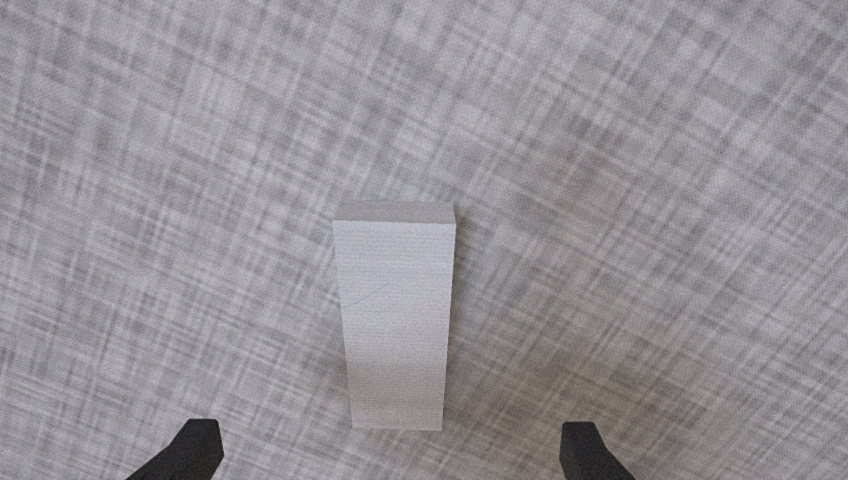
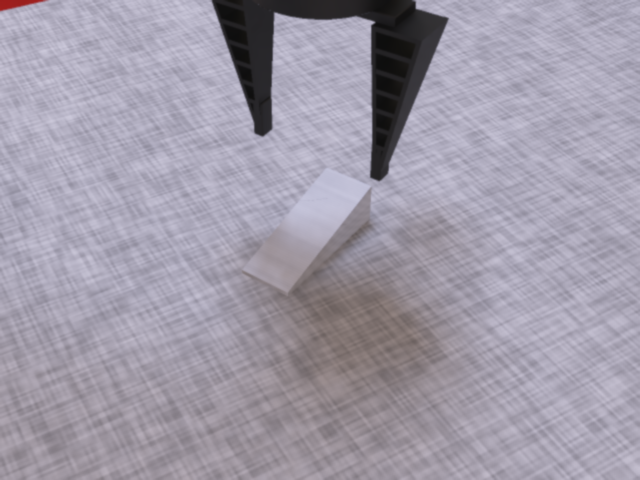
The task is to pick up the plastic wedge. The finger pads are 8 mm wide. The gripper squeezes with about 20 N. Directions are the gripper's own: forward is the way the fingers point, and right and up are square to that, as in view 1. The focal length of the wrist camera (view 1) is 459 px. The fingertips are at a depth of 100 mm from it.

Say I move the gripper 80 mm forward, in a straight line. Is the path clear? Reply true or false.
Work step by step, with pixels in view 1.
Path of the gripper's tip: (389, 439) to (409, 289)
Height above the table: 68 mm to -12 mm
After 68 mm, a finger hits the table at (302, 292).
Answer: false

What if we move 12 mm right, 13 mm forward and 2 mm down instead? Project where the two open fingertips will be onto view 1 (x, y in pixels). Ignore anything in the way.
(293, 408) and (594, 410)
